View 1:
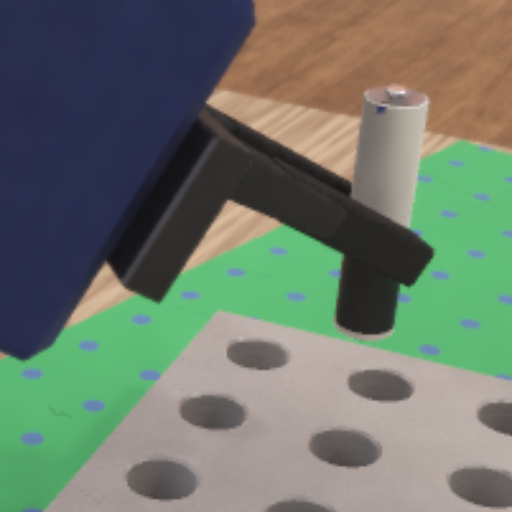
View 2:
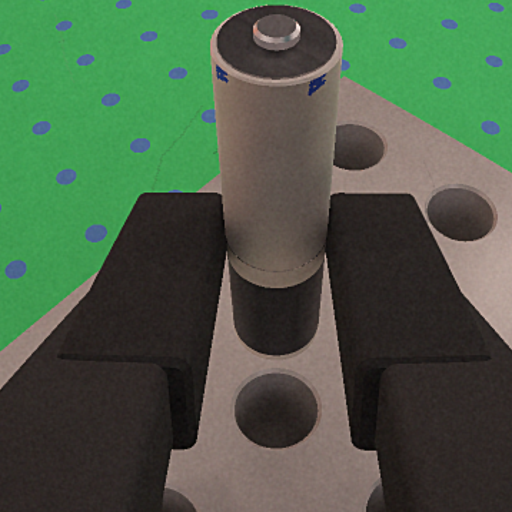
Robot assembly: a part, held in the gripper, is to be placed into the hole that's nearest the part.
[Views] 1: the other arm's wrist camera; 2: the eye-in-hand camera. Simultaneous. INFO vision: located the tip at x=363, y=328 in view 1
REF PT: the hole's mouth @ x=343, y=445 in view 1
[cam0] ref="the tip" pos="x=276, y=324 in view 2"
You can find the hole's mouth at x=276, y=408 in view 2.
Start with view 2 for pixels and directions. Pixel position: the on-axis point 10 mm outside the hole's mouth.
x=275, y=380
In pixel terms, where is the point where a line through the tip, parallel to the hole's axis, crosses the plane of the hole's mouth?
x=276, y=405
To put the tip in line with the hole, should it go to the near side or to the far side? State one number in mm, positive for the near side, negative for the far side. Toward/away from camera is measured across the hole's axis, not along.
0.5
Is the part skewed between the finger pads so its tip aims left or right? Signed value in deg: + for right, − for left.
0
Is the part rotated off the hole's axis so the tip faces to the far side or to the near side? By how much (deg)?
0 degrees
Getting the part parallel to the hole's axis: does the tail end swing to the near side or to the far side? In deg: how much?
0 degrees
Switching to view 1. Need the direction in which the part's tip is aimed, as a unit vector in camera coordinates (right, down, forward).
[-0.02, 0.90, 0.44]
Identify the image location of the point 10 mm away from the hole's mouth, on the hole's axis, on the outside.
x=350, y=400
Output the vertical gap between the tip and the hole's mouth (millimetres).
25.3 mm
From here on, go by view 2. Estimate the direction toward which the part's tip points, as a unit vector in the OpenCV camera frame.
[-0.01, 0.63, 0.77]
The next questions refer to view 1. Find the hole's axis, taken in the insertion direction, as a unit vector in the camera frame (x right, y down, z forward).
[-0.01, 0.90, 0.44]
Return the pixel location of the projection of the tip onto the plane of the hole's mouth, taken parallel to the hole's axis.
x=346, y=445
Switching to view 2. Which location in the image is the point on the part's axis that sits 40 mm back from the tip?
x=276, y=77
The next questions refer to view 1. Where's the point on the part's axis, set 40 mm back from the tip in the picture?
x=393, y=118
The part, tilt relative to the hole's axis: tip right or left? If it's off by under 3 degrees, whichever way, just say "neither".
neither
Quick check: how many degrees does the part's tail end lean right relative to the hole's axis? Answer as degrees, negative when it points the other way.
0
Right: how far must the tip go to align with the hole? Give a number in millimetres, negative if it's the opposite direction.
-0.4
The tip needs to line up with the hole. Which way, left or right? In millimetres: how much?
Left, 0.4 mm
